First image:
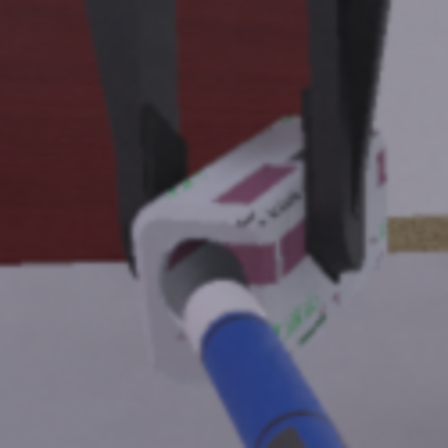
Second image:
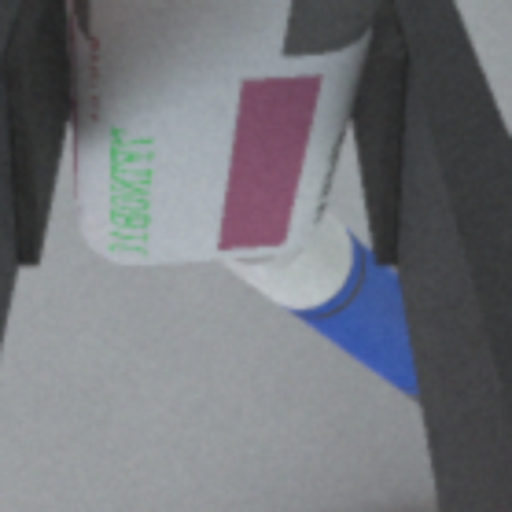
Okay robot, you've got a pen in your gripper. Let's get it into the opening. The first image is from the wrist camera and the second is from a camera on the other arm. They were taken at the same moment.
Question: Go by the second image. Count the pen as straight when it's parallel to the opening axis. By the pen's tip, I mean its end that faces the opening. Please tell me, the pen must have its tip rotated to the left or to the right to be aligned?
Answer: To the right.

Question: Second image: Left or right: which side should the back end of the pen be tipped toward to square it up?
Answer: Left

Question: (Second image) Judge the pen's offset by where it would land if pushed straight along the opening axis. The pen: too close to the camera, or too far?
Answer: Too far

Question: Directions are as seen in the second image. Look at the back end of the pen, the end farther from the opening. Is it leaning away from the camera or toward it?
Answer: Away

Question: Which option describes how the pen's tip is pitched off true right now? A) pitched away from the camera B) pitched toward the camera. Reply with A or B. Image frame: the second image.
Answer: B

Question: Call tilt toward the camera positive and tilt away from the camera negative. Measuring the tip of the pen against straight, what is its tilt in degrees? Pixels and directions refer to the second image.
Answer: +11°

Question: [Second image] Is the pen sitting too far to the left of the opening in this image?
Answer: No
